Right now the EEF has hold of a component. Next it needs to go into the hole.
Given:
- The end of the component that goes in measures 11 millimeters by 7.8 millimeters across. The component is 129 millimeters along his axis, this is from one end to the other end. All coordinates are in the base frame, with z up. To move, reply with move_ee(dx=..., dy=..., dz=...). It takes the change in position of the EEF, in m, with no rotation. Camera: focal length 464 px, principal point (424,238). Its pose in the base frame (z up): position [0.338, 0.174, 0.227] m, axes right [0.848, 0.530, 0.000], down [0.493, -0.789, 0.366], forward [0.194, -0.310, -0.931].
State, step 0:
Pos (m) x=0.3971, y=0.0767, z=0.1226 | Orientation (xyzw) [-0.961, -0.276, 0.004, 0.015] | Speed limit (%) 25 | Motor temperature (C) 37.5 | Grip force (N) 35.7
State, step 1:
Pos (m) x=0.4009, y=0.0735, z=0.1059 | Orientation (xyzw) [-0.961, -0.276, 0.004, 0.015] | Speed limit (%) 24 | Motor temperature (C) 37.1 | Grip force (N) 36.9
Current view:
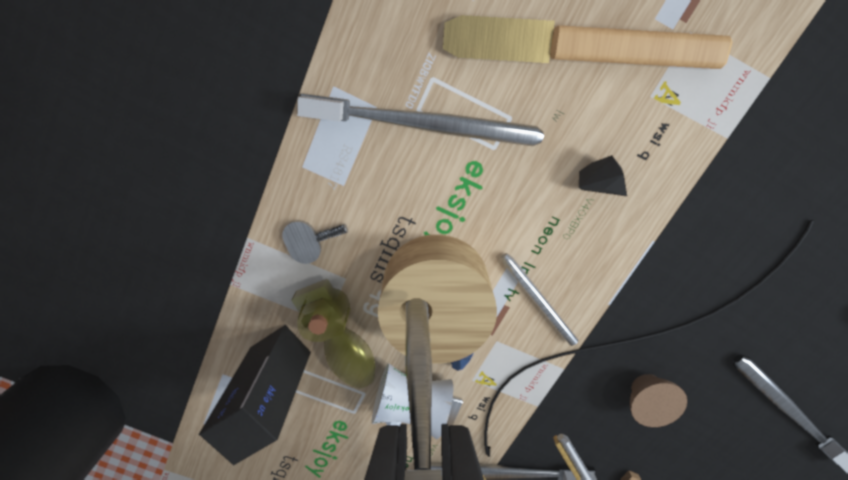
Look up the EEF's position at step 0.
x=0.3971, y=0.0767, z=0.1226
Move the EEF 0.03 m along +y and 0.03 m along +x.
move_ee(dx=0.0300, dy=0.0300, dz=0.0000)
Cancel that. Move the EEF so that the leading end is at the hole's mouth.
move_ee(dx=0.0060, dy=-0.0106, dz=-0.0112)
